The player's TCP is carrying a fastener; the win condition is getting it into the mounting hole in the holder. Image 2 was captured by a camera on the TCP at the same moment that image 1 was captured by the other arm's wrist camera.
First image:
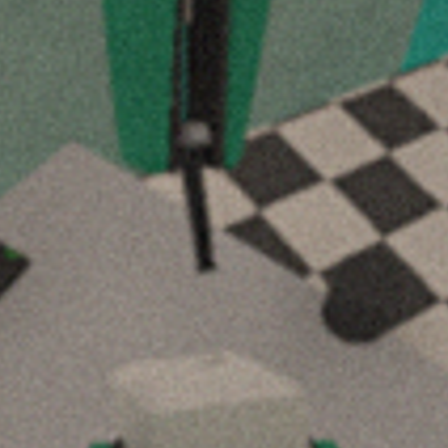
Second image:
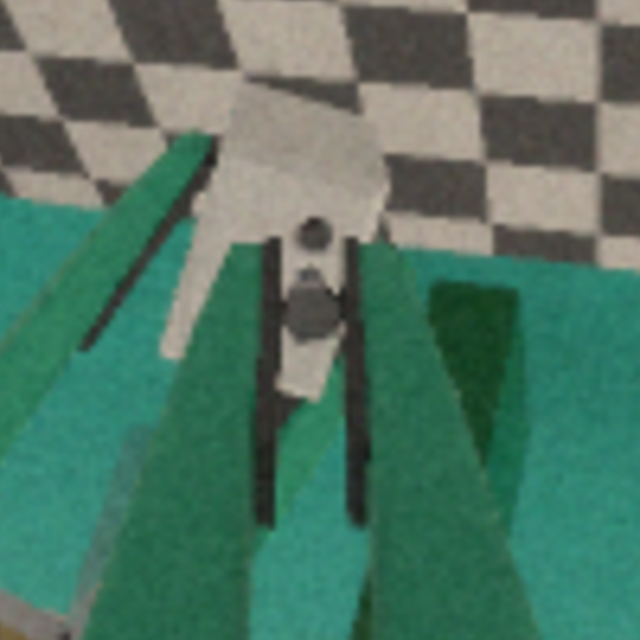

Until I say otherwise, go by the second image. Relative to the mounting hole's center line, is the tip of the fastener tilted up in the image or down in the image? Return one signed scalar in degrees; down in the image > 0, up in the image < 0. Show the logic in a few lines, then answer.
Tip at (309, 282)
20 mm back along its center line: (311, 309)
If it were straight, that would be at (310, 335)
The difference has a component of 25.5 px up in the image
At about 8.98 px/mm, that's 25.5 / 8.98 = 2.8 mm
Its tail end leans asin(2.8 / 20) = 8° that way, so its tip points down in the image
Answer: +8

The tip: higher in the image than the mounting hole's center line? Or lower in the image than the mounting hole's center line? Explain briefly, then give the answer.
Tip at (309, 282), mounting hole at (314, 236)
Gap along the axis ≈ 14.3 mm
Pushed straight in, it lands at (308, 251)
Its miss has a component of 15.1 px down in the image
Scale that way ≈ 7.51 px/mm
Offset = 15.1 / 7.51 = 2.0 mm
Answer: Lower

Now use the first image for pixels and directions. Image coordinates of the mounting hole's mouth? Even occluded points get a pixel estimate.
(211, 361)

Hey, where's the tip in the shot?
(207, 272)

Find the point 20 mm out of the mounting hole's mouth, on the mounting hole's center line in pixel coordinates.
(201, 235)

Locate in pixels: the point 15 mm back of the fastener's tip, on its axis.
(192, 177)

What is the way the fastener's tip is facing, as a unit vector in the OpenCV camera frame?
[0.15, 0.99, -0.01]

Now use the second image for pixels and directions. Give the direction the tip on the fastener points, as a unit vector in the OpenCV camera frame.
[0.03, 0.01, 1.00]

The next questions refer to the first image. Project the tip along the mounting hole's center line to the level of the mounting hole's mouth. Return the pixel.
(214, 363)

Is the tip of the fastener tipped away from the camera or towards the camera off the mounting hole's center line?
Towards

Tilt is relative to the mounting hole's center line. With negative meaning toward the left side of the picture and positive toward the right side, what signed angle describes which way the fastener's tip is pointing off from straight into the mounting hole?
+4°
